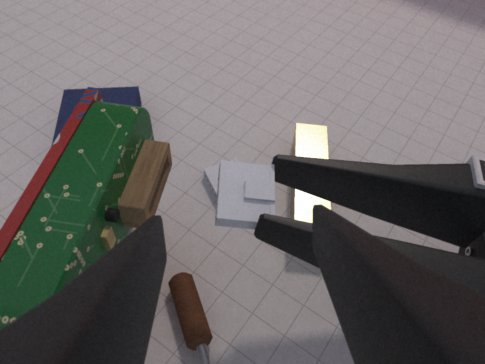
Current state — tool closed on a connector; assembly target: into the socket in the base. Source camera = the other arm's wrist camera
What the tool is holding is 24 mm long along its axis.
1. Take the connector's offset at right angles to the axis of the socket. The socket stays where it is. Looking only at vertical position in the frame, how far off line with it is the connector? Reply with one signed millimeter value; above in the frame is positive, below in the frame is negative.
+0.7 mm
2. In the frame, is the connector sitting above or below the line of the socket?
Above
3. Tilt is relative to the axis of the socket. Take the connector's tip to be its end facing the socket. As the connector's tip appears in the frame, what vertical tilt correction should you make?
Tip tilted up
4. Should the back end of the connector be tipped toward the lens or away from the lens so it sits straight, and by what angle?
Toward the lens, 10°
